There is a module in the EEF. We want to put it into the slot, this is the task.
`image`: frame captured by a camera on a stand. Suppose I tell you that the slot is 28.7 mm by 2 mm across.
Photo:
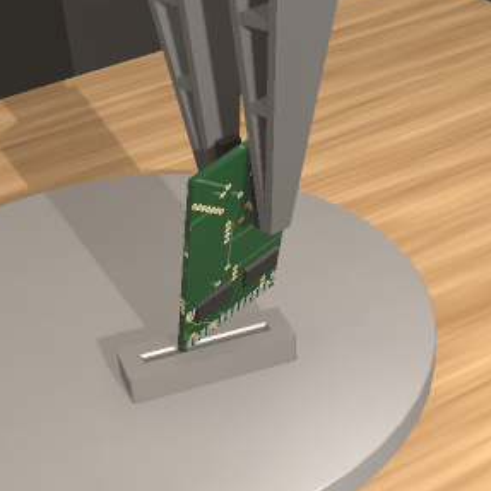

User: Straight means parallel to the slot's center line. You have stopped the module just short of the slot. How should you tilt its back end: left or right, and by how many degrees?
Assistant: Left, 7°

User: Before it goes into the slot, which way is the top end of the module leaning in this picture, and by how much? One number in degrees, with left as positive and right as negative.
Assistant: -7°

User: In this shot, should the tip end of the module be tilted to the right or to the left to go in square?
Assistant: It should be tilted to the right.

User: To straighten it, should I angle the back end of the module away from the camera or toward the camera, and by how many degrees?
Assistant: Away from the camera, 20 degrees

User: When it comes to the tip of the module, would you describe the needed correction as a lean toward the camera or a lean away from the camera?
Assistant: Toward

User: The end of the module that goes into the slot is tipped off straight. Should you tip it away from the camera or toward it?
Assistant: toward

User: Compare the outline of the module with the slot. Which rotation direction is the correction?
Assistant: Clockwise

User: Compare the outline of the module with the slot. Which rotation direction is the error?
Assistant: Counterclockwise

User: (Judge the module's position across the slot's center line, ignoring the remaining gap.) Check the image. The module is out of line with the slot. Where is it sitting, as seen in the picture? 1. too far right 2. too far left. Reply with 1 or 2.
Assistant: 1

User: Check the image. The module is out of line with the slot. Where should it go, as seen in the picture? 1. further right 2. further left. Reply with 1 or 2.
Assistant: 2

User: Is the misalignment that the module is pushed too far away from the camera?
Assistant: Yes
